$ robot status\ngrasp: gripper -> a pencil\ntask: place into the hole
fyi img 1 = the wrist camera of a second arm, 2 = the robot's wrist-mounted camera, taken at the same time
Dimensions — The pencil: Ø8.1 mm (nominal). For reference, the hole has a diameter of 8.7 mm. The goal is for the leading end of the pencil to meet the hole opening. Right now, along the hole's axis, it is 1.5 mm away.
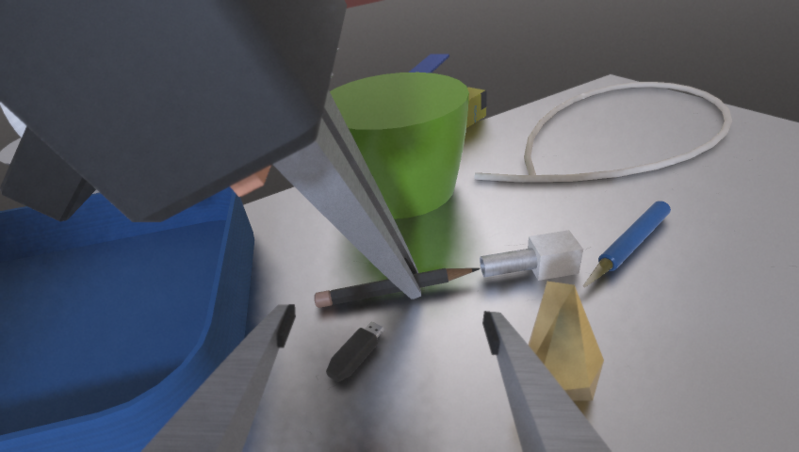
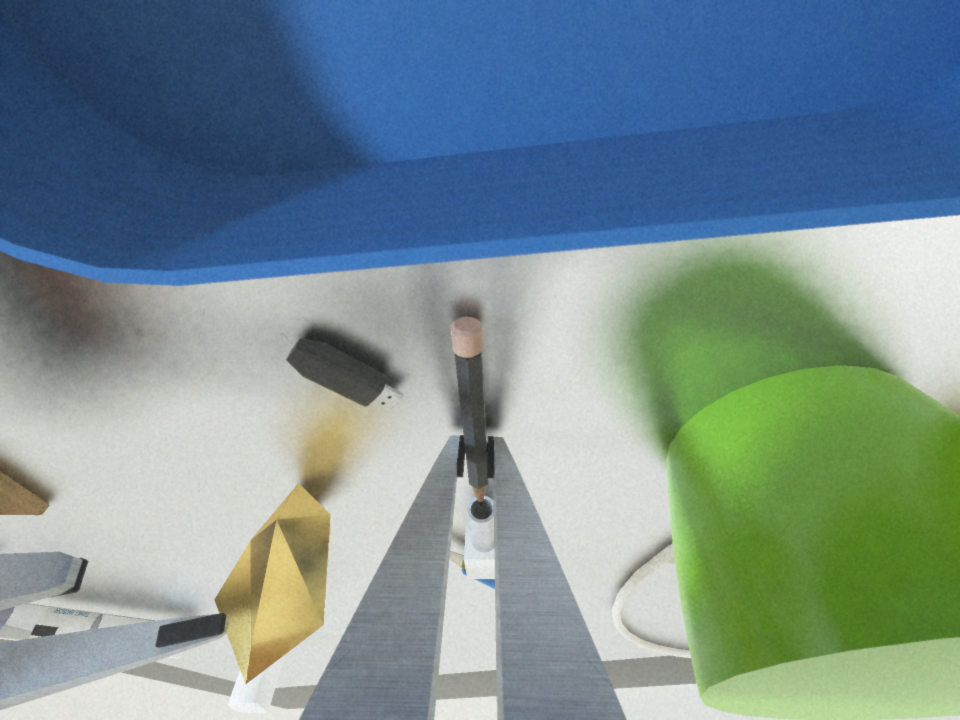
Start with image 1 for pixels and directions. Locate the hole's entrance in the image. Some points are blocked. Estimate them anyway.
[482, 266]

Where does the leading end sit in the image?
[479, 268]

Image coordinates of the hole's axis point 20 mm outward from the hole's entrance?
[445, 272]

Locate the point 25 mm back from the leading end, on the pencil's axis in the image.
[433, 277]

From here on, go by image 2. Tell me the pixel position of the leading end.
[480, 505]

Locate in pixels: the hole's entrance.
[481, 508]

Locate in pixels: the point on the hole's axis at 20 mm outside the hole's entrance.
[479, 481]

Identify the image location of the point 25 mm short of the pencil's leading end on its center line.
[477, 467]

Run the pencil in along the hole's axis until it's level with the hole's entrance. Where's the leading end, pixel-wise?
[481, 507]

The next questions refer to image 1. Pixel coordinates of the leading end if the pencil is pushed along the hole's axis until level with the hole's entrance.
[482, 268]

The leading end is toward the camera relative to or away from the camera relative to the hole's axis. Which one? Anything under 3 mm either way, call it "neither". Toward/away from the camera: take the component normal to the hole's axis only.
neither

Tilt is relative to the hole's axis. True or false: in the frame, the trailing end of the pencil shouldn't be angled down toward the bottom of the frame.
True

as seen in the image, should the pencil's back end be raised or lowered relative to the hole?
it should be raised.

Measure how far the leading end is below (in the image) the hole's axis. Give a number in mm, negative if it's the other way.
0.7

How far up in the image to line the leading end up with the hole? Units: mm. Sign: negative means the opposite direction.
0.7

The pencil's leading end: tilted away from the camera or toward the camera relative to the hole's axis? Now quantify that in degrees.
Toward, 1°
